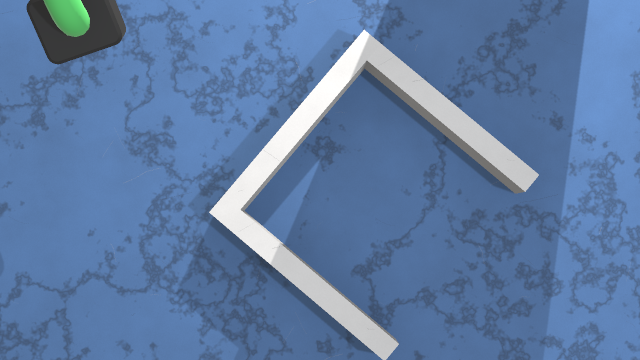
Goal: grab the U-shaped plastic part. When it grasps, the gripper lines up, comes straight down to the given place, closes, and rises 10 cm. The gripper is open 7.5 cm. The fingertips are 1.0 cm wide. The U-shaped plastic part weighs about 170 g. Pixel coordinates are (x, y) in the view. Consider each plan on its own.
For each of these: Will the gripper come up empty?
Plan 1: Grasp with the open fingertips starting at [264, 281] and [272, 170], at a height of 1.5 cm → Yes
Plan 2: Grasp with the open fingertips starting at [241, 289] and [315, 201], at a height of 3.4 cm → Yes
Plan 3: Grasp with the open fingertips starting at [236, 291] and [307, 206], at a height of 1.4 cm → No
